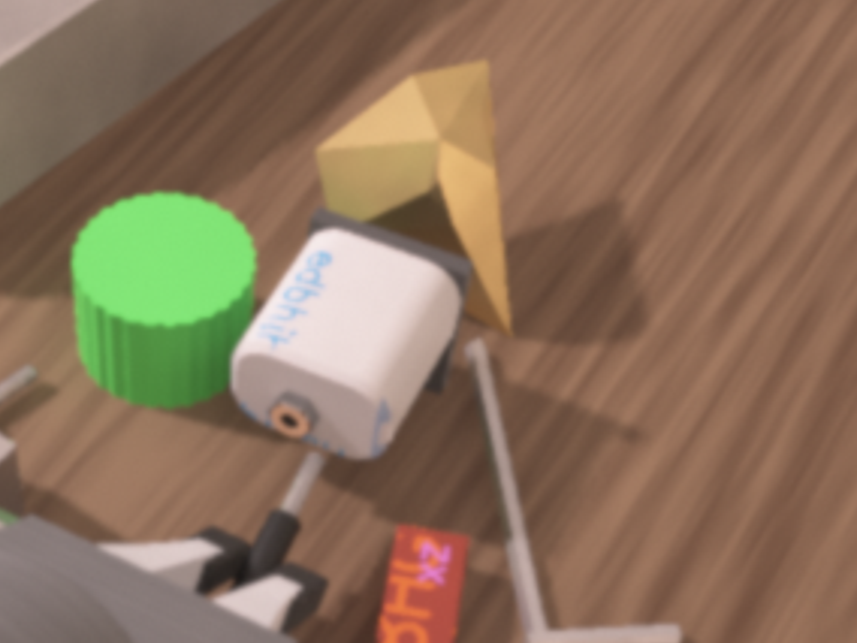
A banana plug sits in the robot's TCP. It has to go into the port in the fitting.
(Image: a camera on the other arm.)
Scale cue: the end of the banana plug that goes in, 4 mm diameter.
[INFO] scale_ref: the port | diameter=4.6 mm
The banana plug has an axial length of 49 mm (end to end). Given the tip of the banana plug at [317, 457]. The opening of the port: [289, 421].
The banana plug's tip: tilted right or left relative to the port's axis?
left

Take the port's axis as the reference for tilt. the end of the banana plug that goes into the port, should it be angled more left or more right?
right

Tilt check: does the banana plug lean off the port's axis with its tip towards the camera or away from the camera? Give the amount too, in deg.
0°

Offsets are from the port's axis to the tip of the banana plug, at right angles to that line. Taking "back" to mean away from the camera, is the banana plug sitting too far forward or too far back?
too far back

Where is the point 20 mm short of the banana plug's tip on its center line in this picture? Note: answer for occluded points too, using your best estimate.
[281, 528]

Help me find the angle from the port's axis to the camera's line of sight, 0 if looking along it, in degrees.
53

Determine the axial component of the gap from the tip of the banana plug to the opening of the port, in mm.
2

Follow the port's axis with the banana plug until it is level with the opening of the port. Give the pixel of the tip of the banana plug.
[320, 451]

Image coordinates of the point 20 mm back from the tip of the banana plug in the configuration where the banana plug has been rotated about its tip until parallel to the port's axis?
[275, 524]
